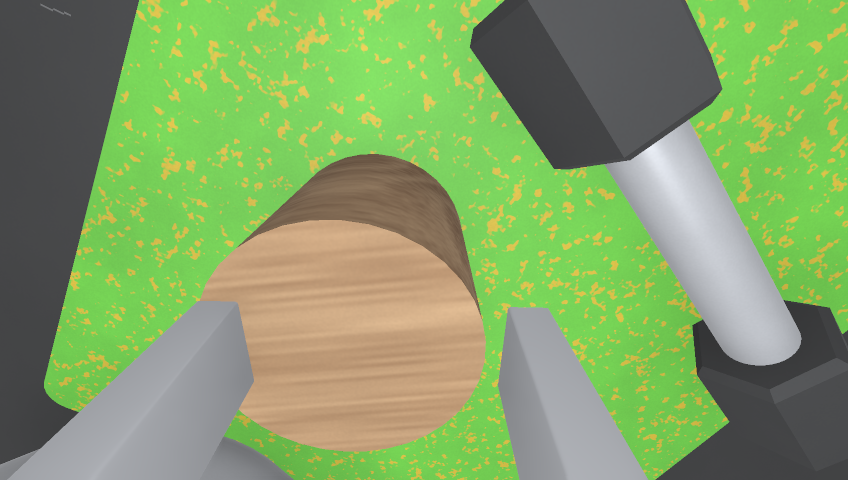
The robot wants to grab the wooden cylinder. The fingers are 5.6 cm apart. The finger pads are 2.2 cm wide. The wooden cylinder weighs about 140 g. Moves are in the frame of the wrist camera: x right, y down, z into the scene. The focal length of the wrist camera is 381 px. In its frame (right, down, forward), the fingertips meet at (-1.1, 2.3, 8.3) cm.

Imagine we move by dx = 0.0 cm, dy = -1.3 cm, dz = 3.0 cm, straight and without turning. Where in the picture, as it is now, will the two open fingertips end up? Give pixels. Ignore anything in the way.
(294, 271) and (482, 275)

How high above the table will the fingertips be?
3.8 cm

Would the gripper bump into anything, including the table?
Yes

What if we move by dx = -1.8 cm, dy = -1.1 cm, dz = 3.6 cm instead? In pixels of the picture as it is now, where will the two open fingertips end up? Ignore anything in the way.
(243, 278) and (421, 282)

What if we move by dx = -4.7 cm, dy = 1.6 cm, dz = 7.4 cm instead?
(217, 333) and (352, 336)

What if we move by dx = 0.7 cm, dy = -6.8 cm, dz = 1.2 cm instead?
(296, 61) and (520, 66)
